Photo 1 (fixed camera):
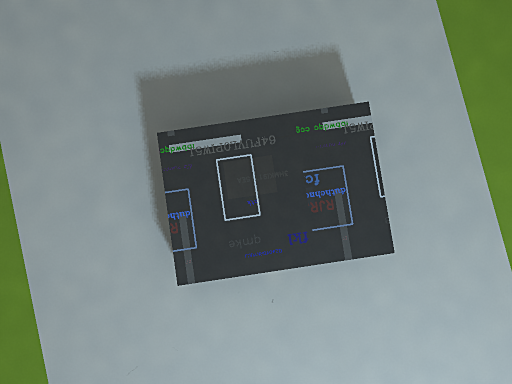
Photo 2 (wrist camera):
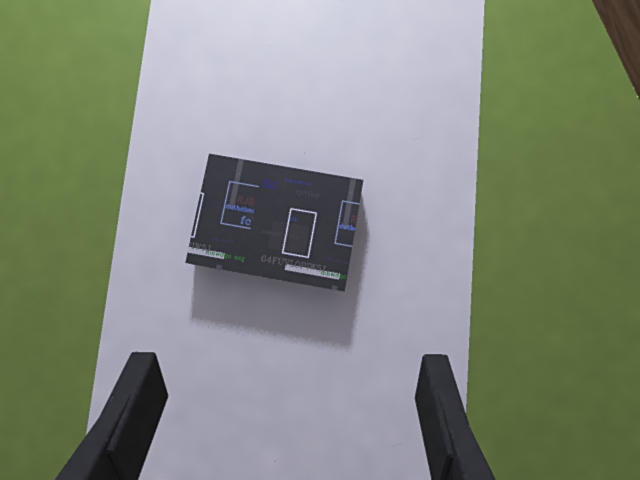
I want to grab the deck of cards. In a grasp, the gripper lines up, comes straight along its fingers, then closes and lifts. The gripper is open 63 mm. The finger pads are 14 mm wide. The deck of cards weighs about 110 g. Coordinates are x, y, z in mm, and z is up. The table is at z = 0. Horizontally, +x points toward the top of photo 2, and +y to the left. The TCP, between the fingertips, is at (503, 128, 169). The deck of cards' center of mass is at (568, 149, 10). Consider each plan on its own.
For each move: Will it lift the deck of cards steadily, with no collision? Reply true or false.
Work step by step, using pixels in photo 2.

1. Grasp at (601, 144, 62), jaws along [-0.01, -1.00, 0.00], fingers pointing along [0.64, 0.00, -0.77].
Open fingertips: (217, 144) and (337, 144)
Their height above the table: 62 mm
Way in: clear.
Between the pads: nothing. They close 59 mm to the side of it.
Answer: false

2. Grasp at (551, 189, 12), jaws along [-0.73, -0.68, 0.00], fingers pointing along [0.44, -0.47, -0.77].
Open fingertips: (180, 213) and (245, 286)
Their height above the table: 12 mm
Way in: clear.
The fingers overlap it by 16 mm from their tips.
They meet a corner or a slope.
That's too steep for friction to hold.
Answer: false
